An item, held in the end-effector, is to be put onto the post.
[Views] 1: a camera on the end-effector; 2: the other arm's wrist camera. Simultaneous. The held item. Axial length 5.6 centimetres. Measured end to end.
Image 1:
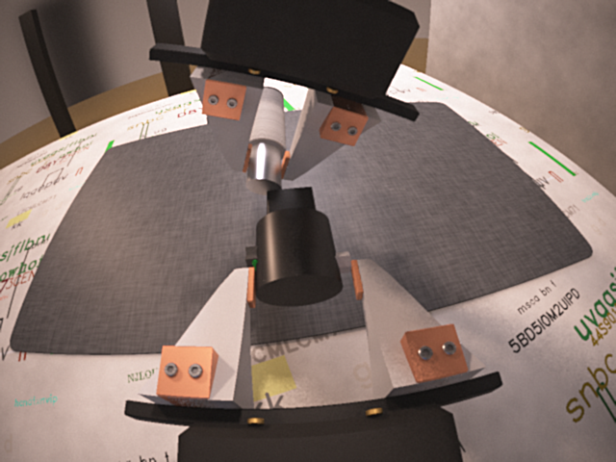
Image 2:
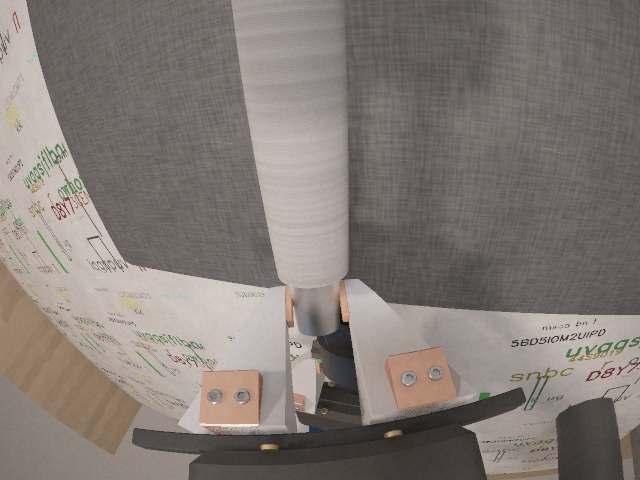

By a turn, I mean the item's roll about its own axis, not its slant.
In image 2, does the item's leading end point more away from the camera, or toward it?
toward

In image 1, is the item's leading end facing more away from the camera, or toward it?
away
